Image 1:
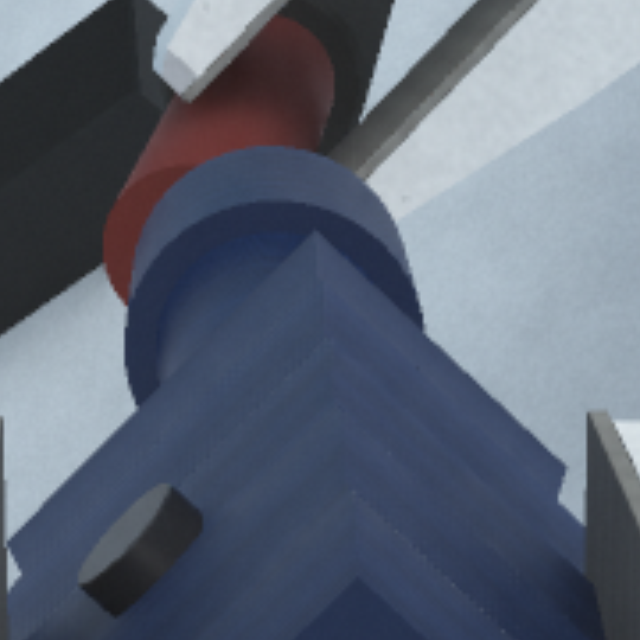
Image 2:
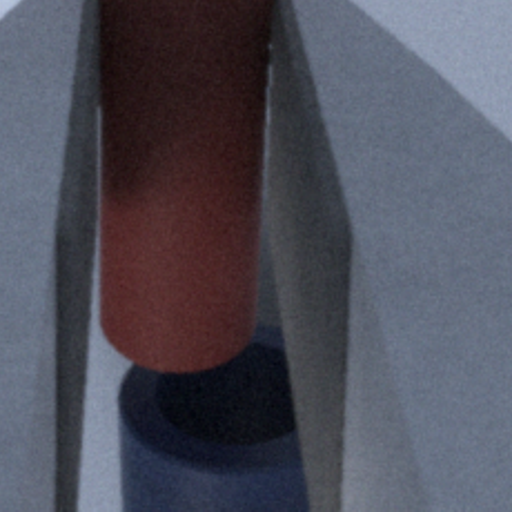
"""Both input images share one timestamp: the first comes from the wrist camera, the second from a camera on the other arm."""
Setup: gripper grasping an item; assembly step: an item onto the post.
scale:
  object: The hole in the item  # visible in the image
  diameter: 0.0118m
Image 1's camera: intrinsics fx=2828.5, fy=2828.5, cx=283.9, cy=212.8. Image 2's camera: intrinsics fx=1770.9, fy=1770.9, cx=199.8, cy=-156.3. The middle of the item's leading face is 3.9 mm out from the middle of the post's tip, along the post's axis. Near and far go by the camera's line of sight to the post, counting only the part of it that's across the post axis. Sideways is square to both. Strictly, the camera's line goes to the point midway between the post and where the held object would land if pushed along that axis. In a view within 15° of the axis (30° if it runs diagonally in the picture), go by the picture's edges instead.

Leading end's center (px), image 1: (270, 280)
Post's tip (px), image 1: (190, 251)
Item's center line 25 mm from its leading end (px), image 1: (278, 393)
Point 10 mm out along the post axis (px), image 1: (169, 300)
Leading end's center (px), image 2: (237, 391)
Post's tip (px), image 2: (177, 315)
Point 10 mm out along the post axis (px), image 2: (175, 417)
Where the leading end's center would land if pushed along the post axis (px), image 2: (239, 349)
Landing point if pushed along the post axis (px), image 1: (276, 261)
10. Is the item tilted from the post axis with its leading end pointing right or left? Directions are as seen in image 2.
Left
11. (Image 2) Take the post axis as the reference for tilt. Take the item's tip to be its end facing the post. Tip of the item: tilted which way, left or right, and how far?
3° to the left
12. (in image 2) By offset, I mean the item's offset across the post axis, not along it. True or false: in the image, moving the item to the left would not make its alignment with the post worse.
True
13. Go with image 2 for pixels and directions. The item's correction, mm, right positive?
-4.5 mm
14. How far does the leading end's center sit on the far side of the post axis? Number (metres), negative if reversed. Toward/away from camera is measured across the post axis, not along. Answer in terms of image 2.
-0.0032
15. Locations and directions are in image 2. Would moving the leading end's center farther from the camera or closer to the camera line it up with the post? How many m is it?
0.0032 m farther
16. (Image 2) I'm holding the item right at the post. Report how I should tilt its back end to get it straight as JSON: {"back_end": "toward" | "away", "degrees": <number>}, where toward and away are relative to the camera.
{"back_end": "away", "degrees": 8}
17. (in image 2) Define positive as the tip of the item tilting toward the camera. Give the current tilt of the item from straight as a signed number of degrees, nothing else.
-8
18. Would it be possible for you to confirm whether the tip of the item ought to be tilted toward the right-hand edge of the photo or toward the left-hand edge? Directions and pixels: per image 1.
It ought to be tilted toward the right-hand edge.
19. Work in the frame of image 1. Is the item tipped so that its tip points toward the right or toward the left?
Its tip points toward the left.
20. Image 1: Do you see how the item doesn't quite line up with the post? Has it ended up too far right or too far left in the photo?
It's ended up too far right.
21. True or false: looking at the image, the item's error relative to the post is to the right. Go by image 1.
True
